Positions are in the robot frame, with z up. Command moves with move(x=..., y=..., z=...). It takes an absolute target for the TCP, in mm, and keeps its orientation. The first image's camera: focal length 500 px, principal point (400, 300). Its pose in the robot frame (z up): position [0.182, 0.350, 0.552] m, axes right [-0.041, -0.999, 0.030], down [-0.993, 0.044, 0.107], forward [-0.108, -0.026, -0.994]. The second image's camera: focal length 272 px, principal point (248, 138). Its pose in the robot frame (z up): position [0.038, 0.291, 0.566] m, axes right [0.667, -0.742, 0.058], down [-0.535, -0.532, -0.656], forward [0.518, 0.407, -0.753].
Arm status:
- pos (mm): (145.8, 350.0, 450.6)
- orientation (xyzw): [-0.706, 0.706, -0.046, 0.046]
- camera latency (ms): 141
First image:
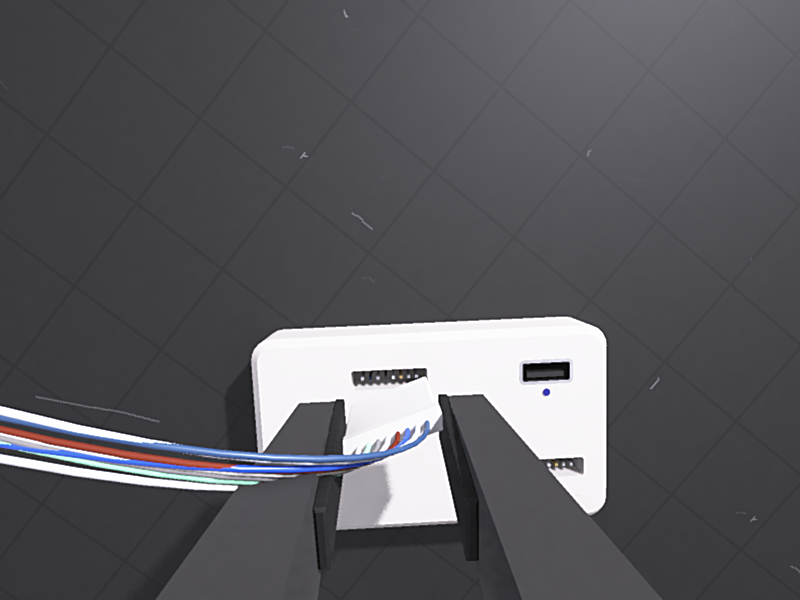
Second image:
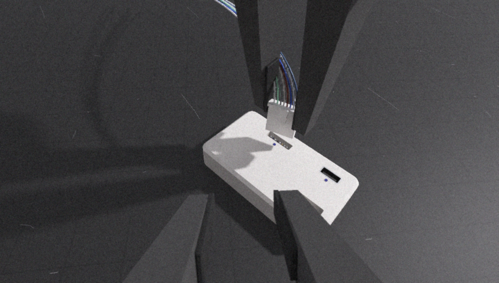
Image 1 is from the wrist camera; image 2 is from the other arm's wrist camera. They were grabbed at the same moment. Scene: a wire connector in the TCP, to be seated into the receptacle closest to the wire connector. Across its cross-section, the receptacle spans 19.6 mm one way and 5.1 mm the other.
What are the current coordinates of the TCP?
(145.8, 350.0, 450.6)

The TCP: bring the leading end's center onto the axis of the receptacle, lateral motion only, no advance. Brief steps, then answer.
Now at (145.8, 350.0, 450.6)
Move by (2.1, 0.3, 0.0)
x: 145.8 + 2.1 = 147.9
y: 350.0 + 0.3 = 350.3
z: 450.6 + 0.0 = 450.6
=> move(x=147.9, y=350.3, z=450.6)

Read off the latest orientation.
[-0.706, 0.706, -0.046, 0.046]

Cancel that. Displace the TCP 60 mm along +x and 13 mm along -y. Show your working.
Now at (145.8, 350.0, 450.6)
Move by (60.0, -13.0, 0.0)
x: 145.8 + 60.0 = 205.8
y: 350.0 - 13.0 = 337.0
z: 450.6 + 0.0 = 450.6
=> move(x=205.8, y=337.0, z=450.6)
